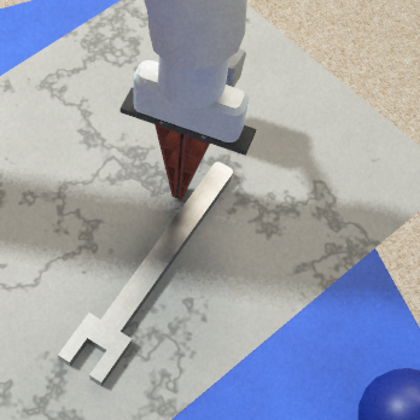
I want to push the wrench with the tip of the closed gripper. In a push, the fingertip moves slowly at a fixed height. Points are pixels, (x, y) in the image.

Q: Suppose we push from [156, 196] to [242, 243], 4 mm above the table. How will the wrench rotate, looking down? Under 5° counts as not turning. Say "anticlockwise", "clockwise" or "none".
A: clockwise

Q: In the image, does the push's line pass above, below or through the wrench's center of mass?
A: Above it

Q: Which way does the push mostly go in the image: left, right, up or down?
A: right
